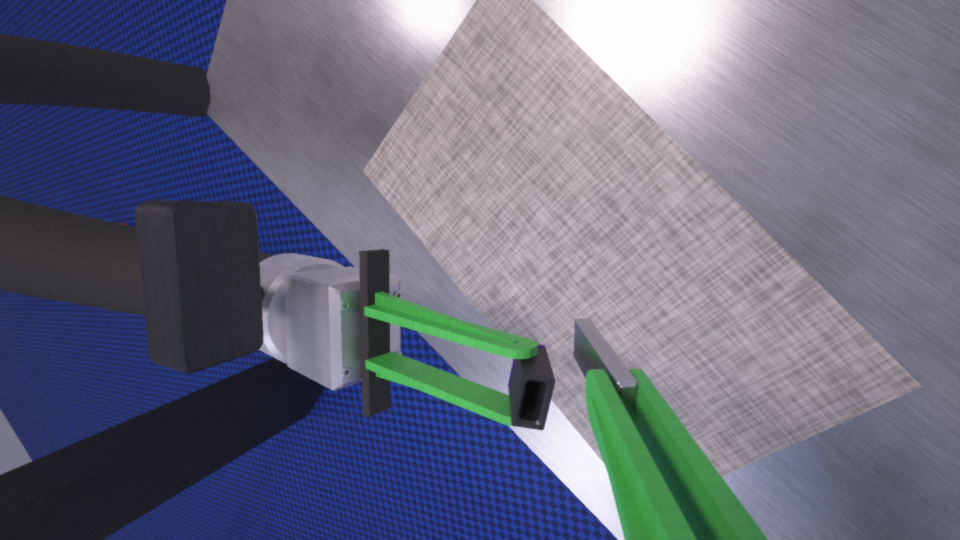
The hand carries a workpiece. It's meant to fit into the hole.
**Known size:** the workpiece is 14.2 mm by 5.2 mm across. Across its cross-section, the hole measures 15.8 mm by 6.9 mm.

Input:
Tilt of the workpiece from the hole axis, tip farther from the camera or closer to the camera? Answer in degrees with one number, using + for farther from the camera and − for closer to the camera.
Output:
-2

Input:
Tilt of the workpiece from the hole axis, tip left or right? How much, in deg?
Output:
4° left

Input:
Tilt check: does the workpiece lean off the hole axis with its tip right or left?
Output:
left

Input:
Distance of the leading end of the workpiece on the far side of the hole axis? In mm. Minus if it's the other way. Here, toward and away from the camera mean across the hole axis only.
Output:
-19

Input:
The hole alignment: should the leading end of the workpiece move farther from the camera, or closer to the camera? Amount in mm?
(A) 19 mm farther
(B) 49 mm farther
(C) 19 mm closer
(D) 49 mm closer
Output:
A

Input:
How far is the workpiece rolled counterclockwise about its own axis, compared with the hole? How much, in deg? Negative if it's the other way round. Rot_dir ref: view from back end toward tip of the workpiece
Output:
11

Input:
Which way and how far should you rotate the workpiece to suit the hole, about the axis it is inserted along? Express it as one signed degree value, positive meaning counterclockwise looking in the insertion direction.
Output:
-11°

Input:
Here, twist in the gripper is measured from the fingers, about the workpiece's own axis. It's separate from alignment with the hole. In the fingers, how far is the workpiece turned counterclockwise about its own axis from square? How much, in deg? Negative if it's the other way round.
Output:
0
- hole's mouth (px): [533, 402]
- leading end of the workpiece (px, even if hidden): [581, 337]
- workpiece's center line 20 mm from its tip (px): [600, 366]
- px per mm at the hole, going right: 2.8
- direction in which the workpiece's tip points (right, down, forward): [-0.05, -0.28, 0.96]
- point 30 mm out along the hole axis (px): [543, 462]

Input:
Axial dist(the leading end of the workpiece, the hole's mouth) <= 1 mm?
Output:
yes
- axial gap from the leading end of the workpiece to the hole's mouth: 0 mm
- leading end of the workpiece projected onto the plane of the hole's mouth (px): [580, 336]
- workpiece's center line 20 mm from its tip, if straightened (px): [595, 365]
